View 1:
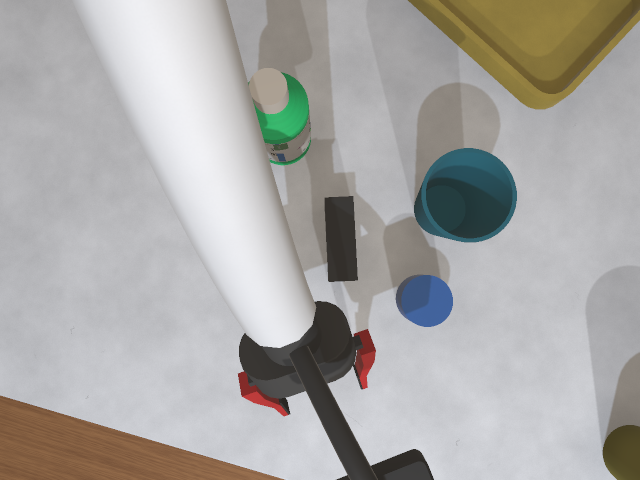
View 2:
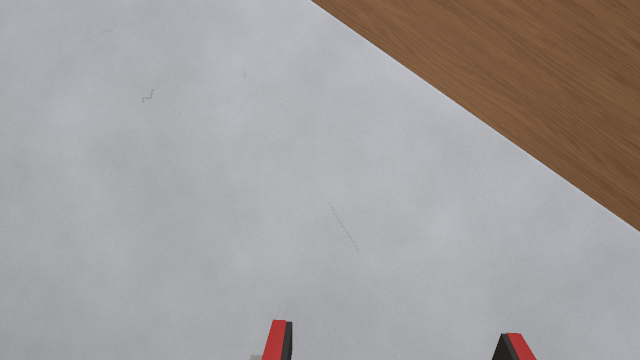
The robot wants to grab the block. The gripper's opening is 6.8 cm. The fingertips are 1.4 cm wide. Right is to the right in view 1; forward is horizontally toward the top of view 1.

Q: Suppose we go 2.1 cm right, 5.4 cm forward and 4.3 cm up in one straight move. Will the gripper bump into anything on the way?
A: No.
